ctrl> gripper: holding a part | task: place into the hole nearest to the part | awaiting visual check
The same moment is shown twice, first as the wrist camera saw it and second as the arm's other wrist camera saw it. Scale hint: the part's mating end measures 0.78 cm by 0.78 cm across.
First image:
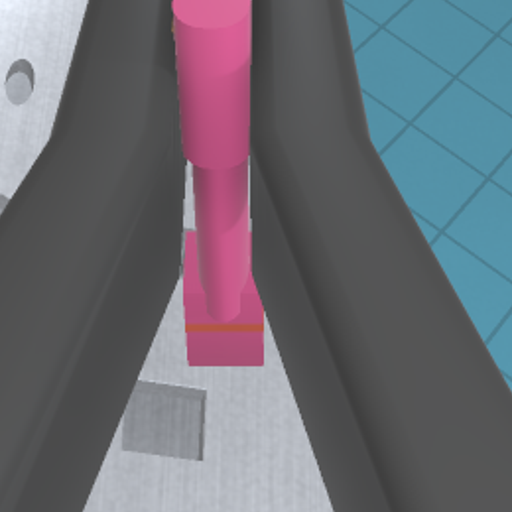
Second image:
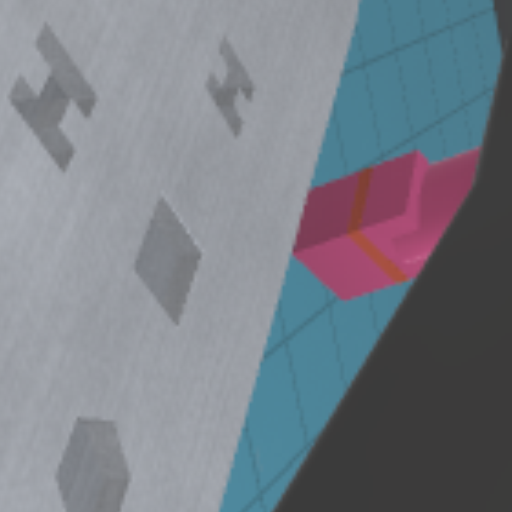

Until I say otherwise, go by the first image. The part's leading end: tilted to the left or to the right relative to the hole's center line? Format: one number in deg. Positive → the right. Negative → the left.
14.8

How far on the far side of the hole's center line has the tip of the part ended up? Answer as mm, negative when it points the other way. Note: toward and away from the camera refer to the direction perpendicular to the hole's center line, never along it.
4

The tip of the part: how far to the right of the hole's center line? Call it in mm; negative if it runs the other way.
3

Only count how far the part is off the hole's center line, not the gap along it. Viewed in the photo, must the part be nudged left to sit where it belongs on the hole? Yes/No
Yes
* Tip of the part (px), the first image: [226, 336]
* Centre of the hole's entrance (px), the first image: [164, 418]
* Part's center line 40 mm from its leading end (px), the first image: [215, 62]
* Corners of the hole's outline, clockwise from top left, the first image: [127, 377], [205, 389], [203, 460], [121, 449]
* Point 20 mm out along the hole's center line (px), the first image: [206, 316]
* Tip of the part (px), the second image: [323, 246]
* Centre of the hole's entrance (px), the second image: [170, 260]
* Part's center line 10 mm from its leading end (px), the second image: [412, 215]
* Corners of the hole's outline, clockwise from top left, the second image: [162, 192], [203, 253], [178, 327], [134, 267]
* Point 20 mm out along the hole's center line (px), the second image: [375, 236]
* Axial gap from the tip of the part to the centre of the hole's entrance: 13 mm
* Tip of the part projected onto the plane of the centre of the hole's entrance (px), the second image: [196, 260]
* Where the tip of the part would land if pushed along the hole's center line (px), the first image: [199, 400]

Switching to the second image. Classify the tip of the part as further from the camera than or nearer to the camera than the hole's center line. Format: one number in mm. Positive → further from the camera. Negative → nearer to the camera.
5

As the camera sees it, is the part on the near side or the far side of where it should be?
the far side
